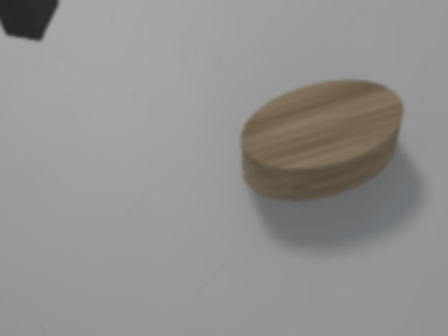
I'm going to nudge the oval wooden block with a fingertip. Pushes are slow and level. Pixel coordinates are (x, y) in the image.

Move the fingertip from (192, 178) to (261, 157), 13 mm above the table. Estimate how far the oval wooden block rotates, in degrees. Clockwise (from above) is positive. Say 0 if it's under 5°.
0
